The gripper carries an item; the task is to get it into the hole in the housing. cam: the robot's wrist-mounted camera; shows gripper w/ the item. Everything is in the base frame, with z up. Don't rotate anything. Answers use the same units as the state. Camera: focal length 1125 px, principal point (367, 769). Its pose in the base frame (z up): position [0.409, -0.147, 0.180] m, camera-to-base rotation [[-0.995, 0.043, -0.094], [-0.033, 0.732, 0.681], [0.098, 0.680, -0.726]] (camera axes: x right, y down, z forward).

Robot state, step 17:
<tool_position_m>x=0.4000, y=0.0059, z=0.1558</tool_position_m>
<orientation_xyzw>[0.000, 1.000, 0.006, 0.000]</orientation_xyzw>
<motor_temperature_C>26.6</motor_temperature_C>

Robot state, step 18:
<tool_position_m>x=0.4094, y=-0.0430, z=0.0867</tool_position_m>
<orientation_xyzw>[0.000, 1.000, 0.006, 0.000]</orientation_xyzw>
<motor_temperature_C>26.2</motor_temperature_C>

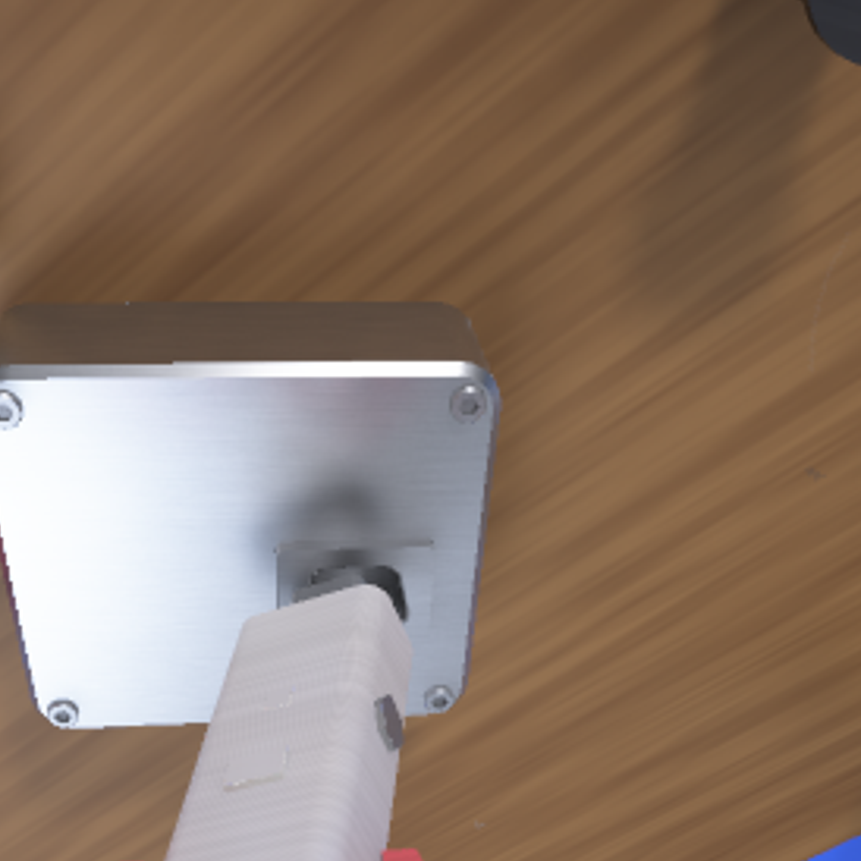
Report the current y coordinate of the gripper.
-0.0430

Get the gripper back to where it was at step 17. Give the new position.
x=0.4000, y=0.0059, z=0.1558

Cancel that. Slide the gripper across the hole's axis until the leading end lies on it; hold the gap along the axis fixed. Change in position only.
x=-0.0034, y=0.0011, z=0.0000

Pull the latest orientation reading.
[0.000, 1.000, 0.006, 0.000]

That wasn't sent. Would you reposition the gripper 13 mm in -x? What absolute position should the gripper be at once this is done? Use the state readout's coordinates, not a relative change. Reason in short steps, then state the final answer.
Now at x=0.4094, y=-0.0430, z=0.0867
Move by x=-0.0130, y=0.0000, z=0.0000
x: 0.4094 - 0.0130 = 0.3964
y: -0.0430 + 0.0000 = -0.0430
z: 0.0867 + 0.0000 = 0.0867
Answer: x=0.3964, y=-0.0430, z=0.0867
